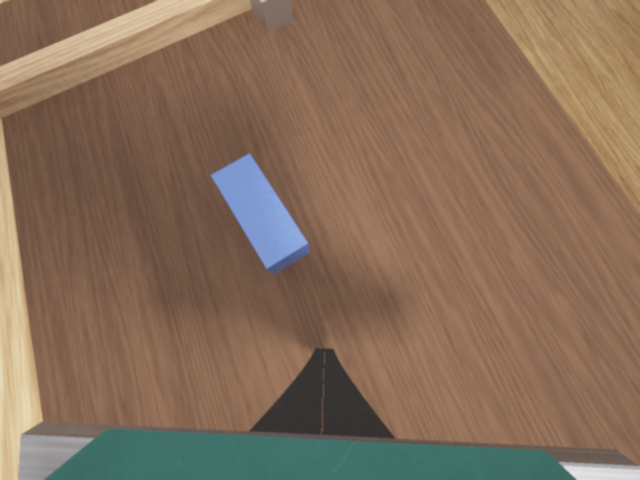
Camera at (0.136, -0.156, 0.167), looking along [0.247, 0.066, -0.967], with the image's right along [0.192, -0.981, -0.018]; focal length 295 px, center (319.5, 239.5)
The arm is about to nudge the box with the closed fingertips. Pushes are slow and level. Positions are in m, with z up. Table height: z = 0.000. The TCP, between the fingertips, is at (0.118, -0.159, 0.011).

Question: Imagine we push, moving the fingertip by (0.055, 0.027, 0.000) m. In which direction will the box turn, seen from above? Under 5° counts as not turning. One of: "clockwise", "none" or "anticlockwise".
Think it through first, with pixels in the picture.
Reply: The push goes from (324, 355) to (295, 240).
In the picture, it goes mostly up.
The center of mass is at (261, 214).
The push's line passes right of the center of mass.
Pushing up, right of the center of mass, turns it counterclockwise.
Answer: anticlockwise
